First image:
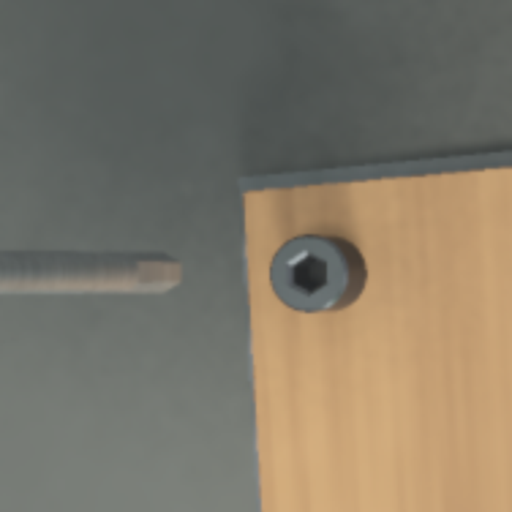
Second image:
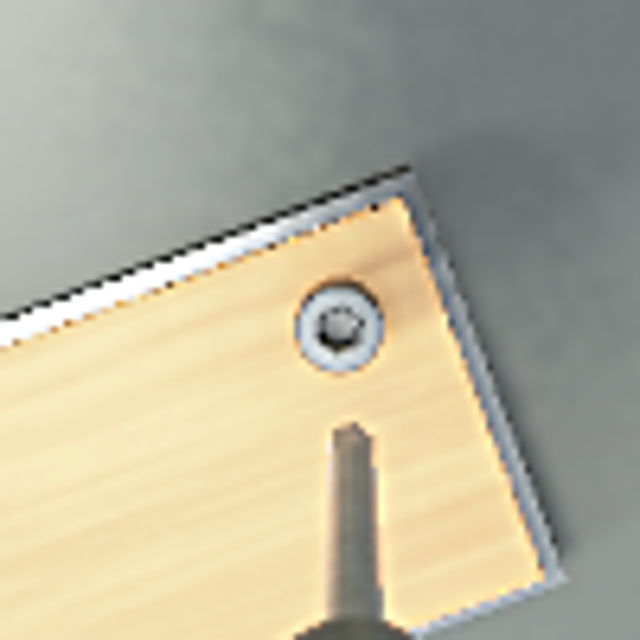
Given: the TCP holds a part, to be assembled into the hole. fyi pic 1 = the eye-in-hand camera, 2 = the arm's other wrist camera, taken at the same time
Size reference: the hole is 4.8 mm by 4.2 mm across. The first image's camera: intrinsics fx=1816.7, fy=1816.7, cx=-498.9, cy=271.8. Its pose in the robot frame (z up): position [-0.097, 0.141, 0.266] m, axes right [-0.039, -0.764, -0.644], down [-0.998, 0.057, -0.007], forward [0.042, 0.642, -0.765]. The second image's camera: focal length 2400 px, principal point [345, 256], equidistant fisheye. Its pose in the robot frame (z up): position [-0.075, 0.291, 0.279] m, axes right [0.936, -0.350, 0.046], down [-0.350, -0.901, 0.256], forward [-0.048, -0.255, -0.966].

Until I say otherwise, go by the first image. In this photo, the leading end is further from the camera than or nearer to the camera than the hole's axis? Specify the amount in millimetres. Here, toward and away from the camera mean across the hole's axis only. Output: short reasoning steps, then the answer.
Leading end at [165, 272], hole at [306, 273]
Gap along the axis ≈ 44.9 mm
Pushed straight in, it lands at [335, 272]
Its miss has a component of 29.0 px nearer to the camera
Scale that way ≈ 7.74 px/mm
Offset = 29.0 / 7.74 = 3.7 mm
Final answer: nearer, 3.7 mm

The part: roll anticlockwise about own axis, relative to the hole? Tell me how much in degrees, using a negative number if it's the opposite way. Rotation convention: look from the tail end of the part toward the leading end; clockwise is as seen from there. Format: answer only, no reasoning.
-3
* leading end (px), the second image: [351, 443]
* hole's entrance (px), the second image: [339, 330]
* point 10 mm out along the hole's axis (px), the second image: [339, 345]
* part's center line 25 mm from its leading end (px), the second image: [352, 505]
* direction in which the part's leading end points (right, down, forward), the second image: [0.00, -0.14, 0.99]
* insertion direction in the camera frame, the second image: [0.00, -0.14, 0.99]
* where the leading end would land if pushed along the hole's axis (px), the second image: [350, 360]
